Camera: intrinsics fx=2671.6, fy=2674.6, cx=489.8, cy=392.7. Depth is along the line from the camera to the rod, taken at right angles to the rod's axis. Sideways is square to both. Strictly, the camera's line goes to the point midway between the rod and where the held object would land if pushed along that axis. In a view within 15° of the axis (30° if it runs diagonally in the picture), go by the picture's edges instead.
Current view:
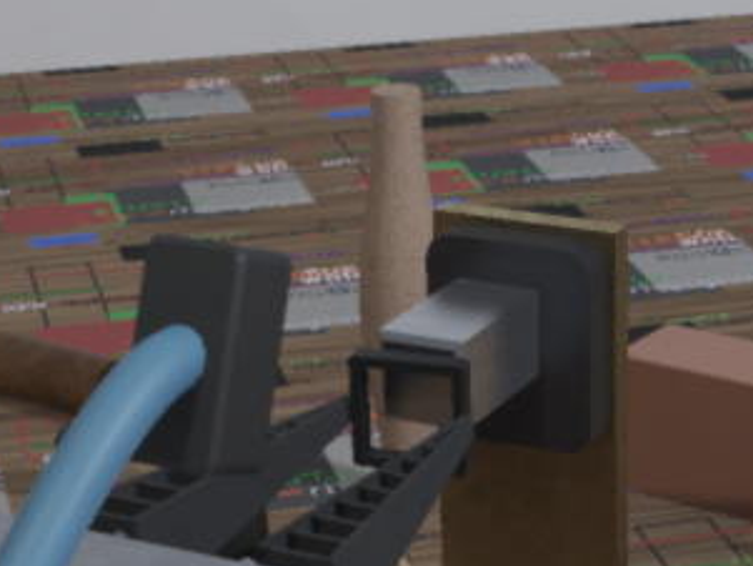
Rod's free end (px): [418, 382]
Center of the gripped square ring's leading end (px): [414, 408]
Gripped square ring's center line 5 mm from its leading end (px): [408, 415]
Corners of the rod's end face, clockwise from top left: [382, 339], [453, 350], [455, 425], [385, 413]
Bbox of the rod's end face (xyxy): [382, 339, 455, 425]
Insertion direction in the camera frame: [0.44, -0.33, 0.83]
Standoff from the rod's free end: 2.6 mm
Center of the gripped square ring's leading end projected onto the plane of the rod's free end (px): [419, 404]

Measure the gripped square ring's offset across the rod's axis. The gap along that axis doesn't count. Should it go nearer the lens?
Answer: Yes

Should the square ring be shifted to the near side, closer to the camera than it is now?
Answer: Yes

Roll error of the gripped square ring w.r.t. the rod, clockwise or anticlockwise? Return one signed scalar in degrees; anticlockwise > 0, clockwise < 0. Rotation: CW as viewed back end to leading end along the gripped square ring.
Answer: -0.4

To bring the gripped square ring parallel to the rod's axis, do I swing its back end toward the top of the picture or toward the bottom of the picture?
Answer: Up

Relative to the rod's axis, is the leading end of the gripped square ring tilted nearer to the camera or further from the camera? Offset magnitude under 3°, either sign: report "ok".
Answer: Further

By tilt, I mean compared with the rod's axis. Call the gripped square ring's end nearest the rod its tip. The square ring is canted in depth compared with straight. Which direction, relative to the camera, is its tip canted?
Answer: Away from the camera
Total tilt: 8.1°
